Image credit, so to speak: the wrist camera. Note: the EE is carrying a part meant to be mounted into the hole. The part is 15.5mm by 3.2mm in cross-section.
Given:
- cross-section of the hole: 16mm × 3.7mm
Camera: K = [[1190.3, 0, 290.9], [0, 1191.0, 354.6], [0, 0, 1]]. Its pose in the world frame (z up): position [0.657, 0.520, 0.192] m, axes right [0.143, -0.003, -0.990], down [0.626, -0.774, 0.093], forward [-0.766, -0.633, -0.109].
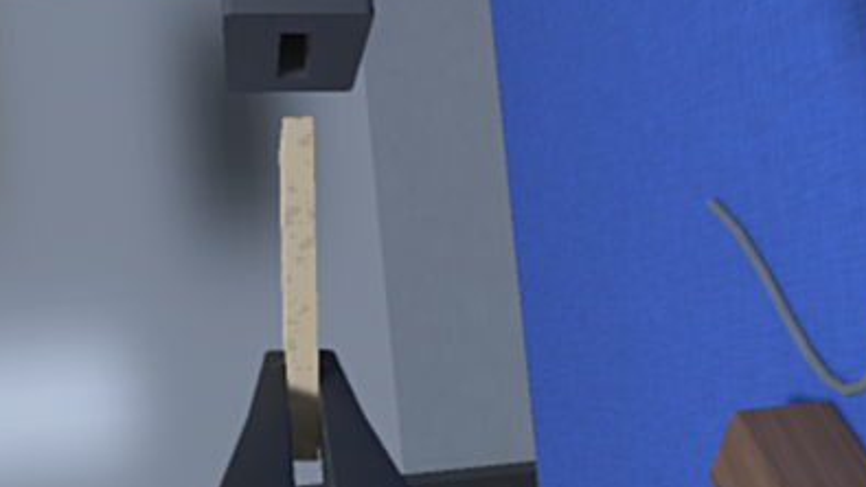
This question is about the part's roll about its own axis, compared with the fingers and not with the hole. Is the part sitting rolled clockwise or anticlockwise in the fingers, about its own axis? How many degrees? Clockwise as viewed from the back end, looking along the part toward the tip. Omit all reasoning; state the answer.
0°

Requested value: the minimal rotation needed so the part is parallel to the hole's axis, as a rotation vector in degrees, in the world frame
[0, 0, 0]

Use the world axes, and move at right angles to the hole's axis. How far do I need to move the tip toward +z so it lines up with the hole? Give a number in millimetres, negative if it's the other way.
0.0

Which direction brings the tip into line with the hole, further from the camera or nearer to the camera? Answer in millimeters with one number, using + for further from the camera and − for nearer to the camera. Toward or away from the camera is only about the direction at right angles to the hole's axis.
0.0

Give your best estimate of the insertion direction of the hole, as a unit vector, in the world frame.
[-0.68, 0.73, -0.08]

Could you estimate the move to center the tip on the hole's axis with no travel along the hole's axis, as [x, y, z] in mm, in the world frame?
[0.0, 0.0, 0.0]
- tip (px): (295, 134)
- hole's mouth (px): (293, 56)
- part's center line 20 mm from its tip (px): (298, 307)
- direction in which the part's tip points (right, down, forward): [-0.02, -1.00, 0.07]
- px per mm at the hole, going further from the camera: 2.8
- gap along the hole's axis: 9.1 mm
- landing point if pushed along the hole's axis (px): (293, 56)
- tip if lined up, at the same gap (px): (295, 134)
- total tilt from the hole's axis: 0°
